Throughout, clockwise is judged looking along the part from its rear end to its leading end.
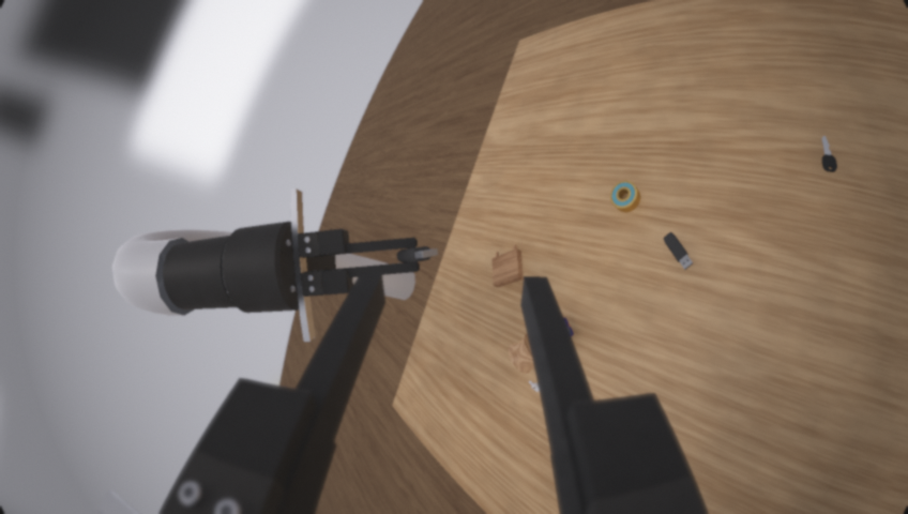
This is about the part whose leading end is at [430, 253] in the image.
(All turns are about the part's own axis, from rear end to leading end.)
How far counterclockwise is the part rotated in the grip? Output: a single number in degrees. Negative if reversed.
-5
